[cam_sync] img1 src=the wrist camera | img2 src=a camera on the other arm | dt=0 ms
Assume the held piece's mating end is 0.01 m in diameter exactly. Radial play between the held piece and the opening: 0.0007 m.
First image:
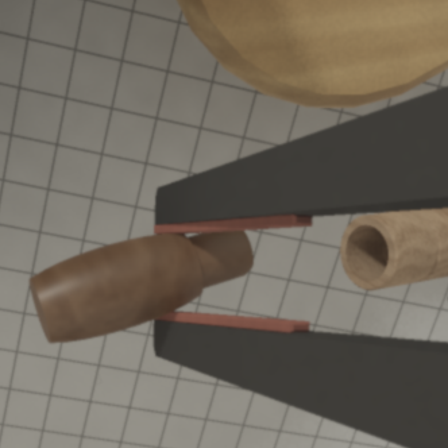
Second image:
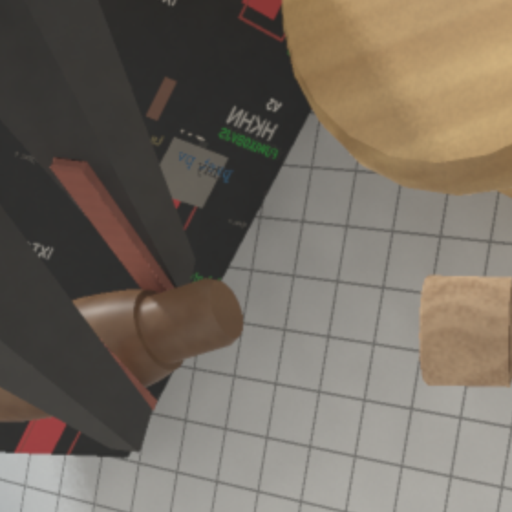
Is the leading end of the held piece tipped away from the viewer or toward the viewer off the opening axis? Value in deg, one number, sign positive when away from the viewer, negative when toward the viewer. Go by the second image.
-12
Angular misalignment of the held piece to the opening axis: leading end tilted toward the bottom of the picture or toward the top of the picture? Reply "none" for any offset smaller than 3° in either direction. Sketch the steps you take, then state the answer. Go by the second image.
Leading end at [227, 309]
10 mm back along its center line: [165, 328]
If it were straight, that would be at [155, 307]
The difference has a component of 20.6 px toward the bottom of the picture
At about 7.05 px/mm, that's 20.6 / 7.05 = 2.9 mm
Its back end leans asin(2.9 / 10) = 17° that way, so its leading end points toward the top of the picture
So: up
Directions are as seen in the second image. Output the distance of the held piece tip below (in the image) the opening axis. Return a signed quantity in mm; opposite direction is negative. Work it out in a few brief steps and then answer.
Leading end at [227, 309], opening at [425, 330]
Gap along the axis ≈ 28.7 mm
Pushed straight in, it lands at [430, 314]
Its miss has a component of 16.2 px toward the top of the picture
Scale that way ≈ 7.15 px/mm
Offset = 16.2 / 7.15 = 2.3 mm
So: -2.3
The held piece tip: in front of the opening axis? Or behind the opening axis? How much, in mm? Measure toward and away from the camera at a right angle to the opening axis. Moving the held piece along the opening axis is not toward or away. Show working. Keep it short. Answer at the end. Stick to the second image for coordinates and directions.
The second image: leading end at [227, 309], opening at [425, 330]
The first image: leading end at [243, 248], opening at [366, 253]
Let g be the gap along the axis, d the offset away from the second image's camera, and s the offset downward in the second image
s ≈ -2.3 mm
In the second image it looks 27.9 mm out along the axis: 0.99 g - 0.12 d = 27.9
In the first image it looks 21.7 mm out along the axis: 0.68 g + 0.63 d + 0.37 s = 21.7
Solving: g = 28.8 mm, d = 4.8 mm
So: behind, 4.8 mm
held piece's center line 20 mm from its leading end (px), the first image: [143, 279]
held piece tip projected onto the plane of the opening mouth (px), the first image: [353, 233]
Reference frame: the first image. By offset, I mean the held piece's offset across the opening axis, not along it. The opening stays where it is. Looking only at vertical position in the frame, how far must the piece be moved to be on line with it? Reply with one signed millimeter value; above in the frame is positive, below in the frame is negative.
-4.3 mm
